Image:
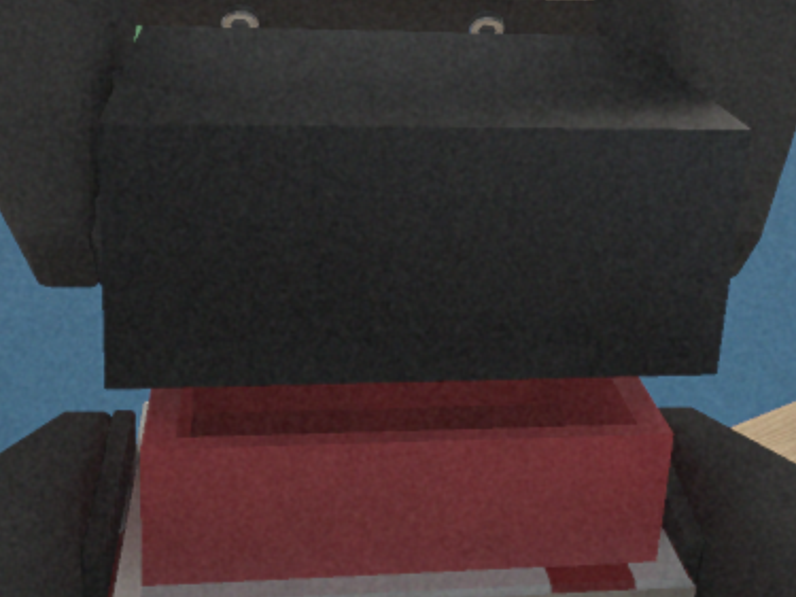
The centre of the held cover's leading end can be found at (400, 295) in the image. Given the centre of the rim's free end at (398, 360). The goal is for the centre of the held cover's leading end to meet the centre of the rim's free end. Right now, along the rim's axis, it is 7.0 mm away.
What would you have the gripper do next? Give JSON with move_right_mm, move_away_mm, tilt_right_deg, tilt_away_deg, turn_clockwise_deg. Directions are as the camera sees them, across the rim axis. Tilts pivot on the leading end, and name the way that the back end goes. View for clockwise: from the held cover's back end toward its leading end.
{"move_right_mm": 0.1, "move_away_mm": -0.4, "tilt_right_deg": 0, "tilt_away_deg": 0, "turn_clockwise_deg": 0}
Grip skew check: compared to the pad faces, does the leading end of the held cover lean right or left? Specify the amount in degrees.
0°
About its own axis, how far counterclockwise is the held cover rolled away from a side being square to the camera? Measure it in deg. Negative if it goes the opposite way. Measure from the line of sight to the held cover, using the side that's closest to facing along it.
+8
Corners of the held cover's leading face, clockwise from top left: (145, 230), (608, 228), (716, 376), (104, 392)
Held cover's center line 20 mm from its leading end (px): (410, 104)
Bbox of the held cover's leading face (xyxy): [104, 228, 716, 392]
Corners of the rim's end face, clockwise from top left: (166, 299), (589, 294), (673, 433), (139, 450)
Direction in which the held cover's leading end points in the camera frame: [-0.05, 0.96, 0.27]
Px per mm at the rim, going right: 9.9
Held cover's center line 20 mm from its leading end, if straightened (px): (411, 104)
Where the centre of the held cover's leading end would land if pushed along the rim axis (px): (397, 358)
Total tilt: 0°
